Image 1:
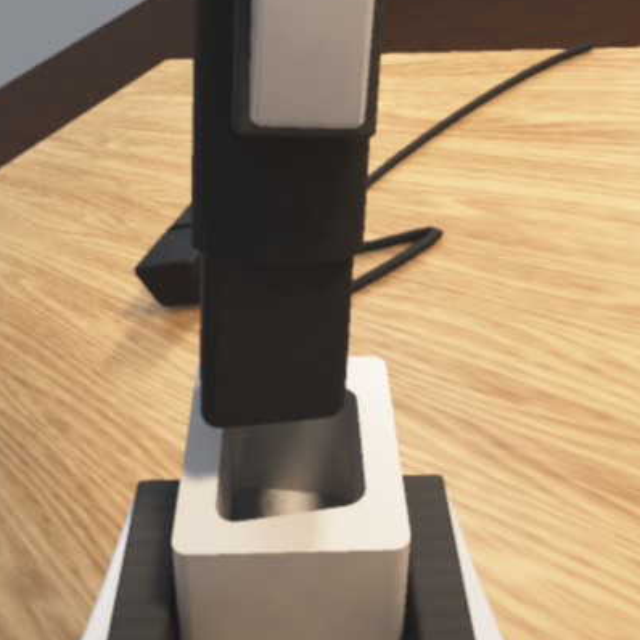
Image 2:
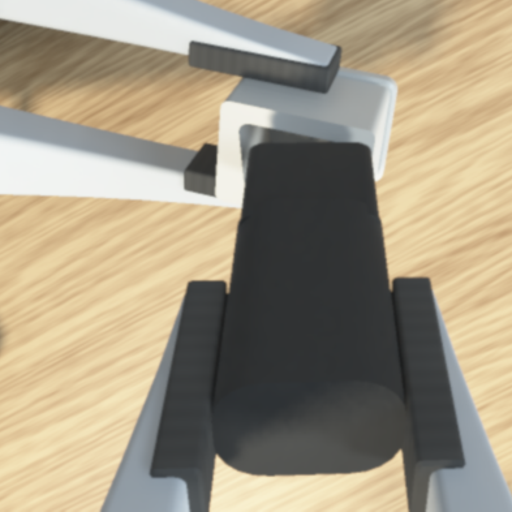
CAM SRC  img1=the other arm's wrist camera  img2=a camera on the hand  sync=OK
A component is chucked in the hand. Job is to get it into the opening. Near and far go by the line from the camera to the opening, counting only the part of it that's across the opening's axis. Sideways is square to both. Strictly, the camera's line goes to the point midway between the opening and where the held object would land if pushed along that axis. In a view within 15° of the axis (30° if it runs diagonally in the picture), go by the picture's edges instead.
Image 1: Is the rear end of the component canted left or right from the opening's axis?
right

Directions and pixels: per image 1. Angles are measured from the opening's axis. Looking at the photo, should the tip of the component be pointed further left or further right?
It should be pointed further right.

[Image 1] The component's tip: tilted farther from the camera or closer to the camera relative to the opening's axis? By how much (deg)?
14° closer

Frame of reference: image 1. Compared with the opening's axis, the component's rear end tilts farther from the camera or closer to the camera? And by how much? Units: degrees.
14° farther

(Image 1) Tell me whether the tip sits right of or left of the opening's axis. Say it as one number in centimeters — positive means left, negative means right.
0.31

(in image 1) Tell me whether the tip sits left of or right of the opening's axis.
left

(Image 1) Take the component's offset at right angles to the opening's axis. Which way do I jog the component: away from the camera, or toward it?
toward

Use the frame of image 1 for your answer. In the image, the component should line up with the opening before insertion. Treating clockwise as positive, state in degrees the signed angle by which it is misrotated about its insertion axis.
-5°

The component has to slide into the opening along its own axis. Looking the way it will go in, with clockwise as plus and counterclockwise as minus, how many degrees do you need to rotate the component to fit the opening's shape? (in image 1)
+5°
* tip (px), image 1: (268, 382)
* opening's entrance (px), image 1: (291, 442)
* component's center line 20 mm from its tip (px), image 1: (273, 244)
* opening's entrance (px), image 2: (292, 167)
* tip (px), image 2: (310, 174)
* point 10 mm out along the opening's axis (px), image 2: (280, 191)
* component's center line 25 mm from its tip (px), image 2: (310, 251)
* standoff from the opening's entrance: 0.59 cm
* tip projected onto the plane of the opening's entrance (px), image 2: (316, 161)
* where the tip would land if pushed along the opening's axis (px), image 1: (268, 414)
